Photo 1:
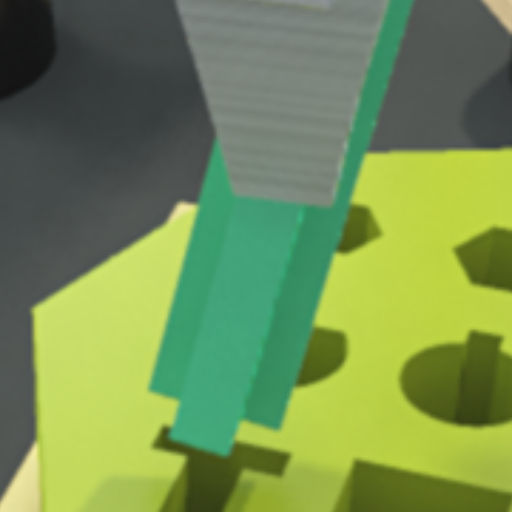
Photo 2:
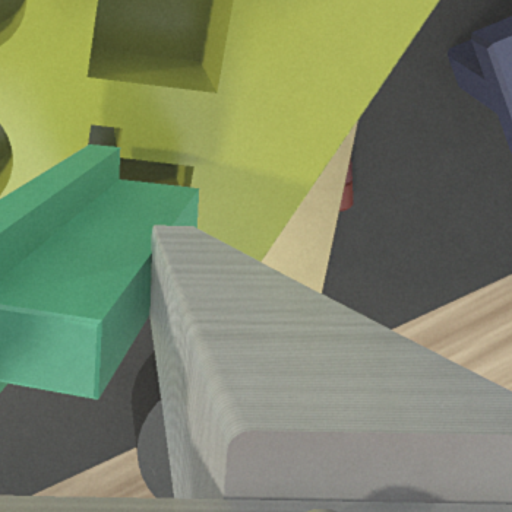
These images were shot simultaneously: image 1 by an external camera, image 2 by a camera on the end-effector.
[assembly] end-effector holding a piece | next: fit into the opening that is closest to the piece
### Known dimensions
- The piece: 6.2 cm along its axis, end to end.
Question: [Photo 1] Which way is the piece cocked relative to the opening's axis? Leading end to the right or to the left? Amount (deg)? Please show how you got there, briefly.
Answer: Leading end at [208, 423]
30 mm back along its center line: [271, 207]
If it were straight, that would be at [216, 228]
The difference has a component of 54.2 px to the right
At about 8.19 px/mm, that's 54.2 / 8.19 = 6.6 mm
Its tail end leans asin(6.6 / 30) = 13° that way, so its leading end points to the left
=> 13 degrees left

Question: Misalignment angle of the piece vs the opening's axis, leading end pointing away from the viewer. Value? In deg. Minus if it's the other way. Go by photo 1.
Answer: -16

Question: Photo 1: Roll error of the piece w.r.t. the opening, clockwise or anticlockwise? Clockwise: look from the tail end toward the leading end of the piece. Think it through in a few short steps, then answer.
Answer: Across its leading end, its midline runs from [141, 402] to [276, 444]
Matched to the opening, that would run from [143, 400] to [274, 446]
So it's rolled about 6° anticlockwise
=> anticlockwise
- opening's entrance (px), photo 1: [206, 480]
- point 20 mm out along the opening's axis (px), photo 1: [211, 359]
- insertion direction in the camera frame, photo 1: [-0.01, 0.74, 0.68]
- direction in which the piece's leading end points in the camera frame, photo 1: [-0.24, 0.86, 0.45]
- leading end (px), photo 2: [141, 205]
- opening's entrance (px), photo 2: [137, 181]
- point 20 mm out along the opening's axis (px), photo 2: [147, 233]
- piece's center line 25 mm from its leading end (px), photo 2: [103, 246]
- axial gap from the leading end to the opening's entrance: 9.7 mm
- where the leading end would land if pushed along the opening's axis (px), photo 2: [137, 182]
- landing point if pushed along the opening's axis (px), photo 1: [206, 480]
